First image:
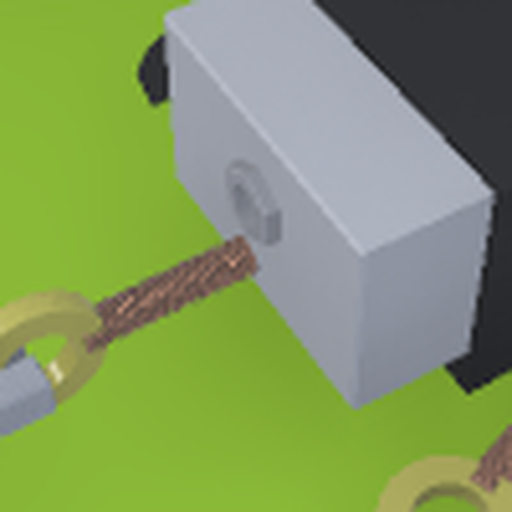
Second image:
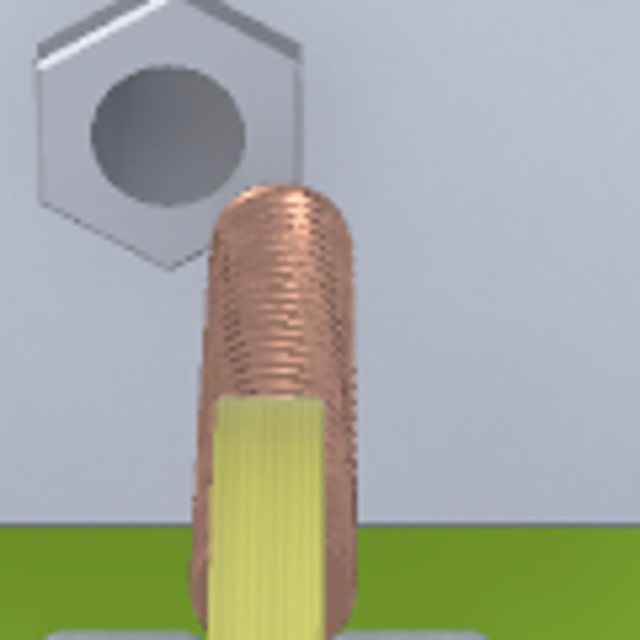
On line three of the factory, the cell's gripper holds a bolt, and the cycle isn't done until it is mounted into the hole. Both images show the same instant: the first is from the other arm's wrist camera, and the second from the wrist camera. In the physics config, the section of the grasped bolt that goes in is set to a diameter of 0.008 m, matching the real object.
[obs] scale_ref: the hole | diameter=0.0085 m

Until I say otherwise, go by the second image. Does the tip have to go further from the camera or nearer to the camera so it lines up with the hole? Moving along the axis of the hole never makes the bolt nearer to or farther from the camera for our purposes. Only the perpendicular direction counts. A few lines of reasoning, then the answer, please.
The second image: tip at [281, 243], hole at [168, 136]
The first image: tip at [247, 254], hole at [244, 206]
Let g be the gap along the axis, d the offset away from the second image's camera, and s the offset to the right in the second image
s ≈ 6.3 mm
In the second image it looks 5.5 mm out along the axis: 0.41 g + 0.91 d - 0.04 s = 5.5
In the first image it looks 2.9 mm out along the axis: 0.95 g + 0.26 d - 0.19 s = 2.9
Solving: g = 2.9 mm, d = 5.0 mm
So: nearer
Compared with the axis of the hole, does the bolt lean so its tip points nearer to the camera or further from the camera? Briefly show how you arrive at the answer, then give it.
If it were straight, the bolt would be seen about 26° from end-on
It's seen about 28° from end-on
Its tail end leans 28 - 26 = 2° further from the camera, so its tip points nearer to the camera
So: nearer
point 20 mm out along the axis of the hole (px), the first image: [146, 250]
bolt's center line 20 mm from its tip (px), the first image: [148, 301]
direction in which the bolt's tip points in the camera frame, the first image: [0.85, -0.43, 0.31]
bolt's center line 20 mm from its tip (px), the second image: [276, 437]
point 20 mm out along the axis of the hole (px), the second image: [158, 299]
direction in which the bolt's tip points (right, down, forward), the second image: [0.02, -0.36, 0.93]
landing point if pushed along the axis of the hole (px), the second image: [281, 219]
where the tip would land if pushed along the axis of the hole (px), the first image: [262, 247]
